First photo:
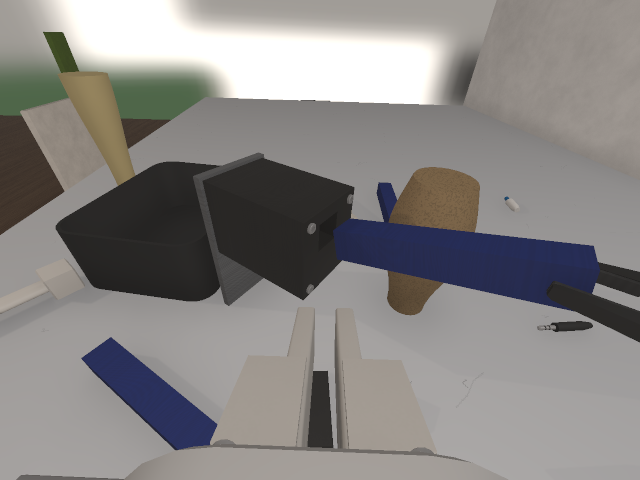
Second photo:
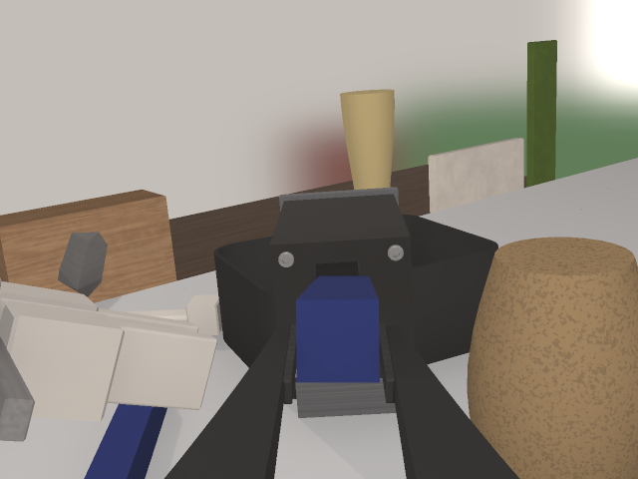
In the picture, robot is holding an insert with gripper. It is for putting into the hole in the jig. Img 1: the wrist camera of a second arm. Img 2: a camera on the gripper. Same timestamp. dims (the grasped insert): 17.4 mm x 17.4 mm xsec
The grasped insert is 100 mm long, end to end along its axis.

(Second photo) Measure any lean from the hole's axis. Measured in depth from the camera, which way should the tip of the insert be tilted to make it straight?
Toward the camera
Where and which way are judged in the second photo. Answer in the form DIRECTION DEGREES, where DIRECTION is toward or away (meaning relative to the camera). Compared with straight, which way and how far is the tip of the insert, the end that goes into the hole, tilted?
away 15
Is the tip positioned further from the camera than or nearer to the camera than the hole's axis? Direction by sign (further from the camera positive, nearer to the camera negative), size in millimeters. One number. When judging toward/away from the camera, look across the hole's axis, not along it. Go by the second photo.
2
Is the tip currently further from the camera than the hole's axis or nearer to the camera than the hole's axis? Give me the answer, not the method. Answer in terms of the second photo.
Further
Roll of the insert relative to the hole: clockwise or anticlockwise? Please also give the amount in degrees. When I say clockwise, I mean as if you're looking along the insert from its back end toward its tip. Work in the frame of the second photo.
3 deg clockwise
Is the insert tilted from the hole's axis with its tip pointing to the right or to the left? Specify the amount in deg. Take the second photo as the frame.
1 deg right
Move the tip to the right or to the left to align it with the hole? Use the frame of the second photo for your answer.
Left
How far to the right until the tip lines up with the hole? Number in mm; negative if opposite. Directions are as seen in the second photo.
-3
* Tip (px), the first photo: (343, 238)
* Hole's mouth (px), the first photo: (327, 231)
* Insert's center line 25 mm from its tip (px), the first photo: (385, 245)
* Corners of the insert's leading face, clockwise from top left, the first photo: (333, 230), (349, 218), (352, 245), (337, 259)
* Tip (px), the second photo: (344, 300)
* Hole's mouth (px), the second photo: (336, 286)
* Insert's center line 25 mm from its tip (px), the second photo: (342, 307)
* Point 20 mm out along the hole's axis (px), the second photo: (336, 306)
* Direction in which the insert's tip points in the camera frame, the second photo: [0.05, 0.00, 1.00]
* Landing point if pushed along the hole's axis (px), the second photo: (343, 292)
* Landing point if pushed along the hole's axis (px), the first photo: (330, 232)
